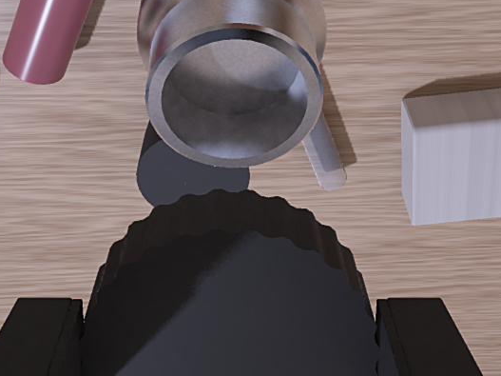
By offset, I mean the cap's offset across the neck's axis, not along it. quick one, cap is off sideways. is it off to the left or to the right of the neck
to the left

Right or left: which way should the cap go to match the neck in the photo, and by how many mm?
Right, 2.2 mm

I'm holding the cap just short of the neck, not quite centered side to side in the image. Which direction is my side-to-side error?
Leftward.

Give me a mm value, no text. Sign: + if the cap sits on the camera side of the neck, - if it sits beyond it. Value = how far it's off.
-7.1

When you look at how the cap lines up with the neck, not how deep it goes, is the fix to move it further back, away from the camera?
No

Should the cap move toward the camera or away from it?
toward

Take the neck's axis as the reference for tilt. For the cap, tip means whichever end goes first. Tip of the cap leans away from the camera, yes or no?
Yes

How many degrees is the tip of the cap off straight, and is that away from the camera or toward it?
15°, away from the camera

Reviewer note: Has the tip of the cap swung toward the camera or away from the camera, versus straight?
The tip has swung 15° away from the camera.
